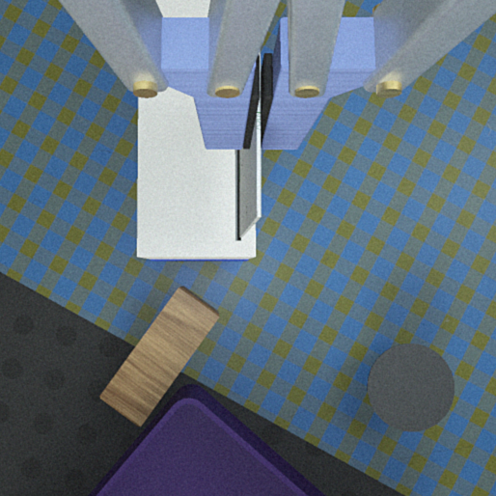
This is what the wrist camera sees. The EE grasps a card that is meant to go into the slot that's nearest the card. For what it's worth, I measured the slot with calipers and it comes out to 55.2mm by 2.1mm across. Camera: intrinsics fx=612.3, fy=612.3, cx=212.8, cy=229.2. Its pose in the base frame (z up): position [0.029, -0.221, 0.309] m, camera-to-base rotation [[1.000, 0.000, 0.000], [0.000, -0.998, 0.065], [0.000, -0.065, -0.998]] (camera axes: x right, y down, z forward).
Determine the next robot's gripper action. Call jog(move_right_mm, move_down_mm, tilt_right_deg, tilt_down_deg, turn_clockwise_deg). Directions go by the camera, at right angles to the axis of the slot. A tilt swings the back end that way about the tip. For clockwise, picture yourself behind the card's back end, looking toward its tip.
jog(-0.6, 0.0, 0, 0, 0)

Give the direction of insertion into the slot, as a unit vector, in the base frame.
[0.00, 0.00, -1.00]

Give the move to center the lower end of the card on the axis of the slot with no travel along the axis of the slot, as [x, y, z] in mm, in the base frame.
[-0.6, 0.0, 0.0]

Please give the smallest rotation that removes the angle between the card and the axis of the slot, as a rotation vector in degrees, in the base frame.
[0, 0, 0]
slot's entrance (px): [238, 167]
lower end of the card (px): [241, 162]
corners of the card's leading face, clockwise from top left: [239, 91], [242, 91], [242, 233], [239, 233]
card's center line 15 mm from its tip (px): [243, 154]
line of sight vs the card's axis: 10 deg
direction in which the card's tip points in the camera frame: [0.00, 0.07, 1.00]

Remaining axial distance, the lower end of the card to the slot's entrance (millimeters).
Can't tell exactly when looking along the axis: about 0 to 18 mm. A side view would help.
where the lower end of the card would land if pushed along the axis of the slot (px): [239, 167]
